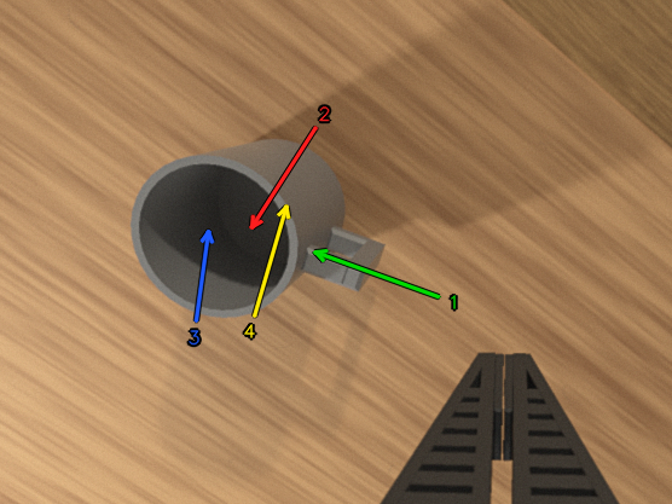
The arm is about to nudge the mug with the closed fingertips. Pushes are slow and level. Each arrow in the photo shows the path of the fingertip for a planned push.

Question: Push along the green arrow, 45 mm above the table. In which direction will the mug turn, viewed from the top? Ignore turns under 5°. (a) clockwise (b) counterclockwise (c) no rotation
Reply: c
